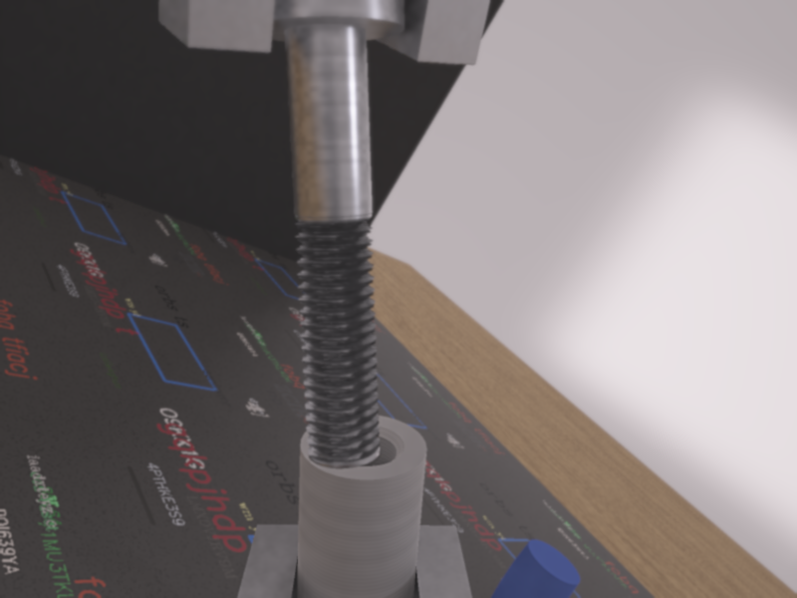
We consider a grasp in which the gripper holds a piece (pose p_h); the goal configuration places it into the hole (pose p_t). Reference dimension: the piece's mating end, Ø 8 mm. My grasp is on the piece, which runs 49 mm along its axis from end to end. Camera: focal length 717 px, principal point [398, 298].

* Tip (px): [344, 454]
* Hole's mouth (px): [363, 444]
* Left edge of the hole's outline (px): [330, 442]
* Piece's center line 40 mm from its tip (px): [327, 67]
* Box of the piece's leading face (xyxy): [308, 440, 379, 469]
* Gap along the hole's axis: 9.5 mm
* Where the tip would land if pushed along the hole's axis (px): [340, 527]

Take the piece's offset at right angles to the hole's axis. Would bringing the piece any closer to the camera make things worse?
Yes

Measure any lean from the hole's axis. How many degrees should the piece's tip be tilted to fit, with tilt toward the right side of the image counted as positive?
-5°

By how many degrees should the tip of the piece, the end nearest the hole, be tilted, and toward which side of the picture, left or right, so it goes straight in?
5° to the left

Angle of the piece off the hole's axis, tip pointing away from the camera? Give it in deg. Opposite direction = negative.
-8

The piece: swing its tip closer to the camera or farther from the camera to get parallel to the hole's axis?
Farther
